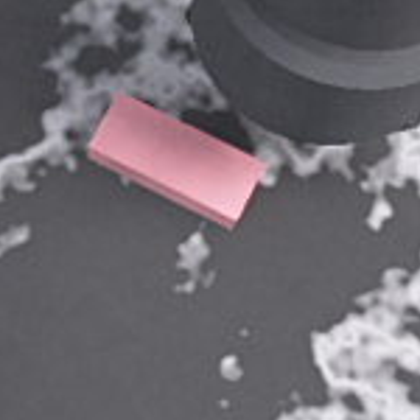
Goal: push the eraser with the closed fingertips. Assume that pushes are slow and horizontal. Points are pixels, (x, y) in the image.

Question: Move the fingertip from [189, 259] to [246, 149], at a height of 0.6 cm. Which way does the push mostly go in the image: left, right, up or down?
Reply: up

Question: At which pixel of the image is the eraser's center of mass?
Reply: [175, 160]

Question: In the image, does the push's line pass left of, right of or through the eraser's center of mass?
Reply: Right of it

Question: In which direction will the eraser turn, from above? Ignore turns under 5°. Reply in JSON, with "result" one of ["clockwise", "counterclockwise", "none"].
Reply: {"result": "counterclockwise"}
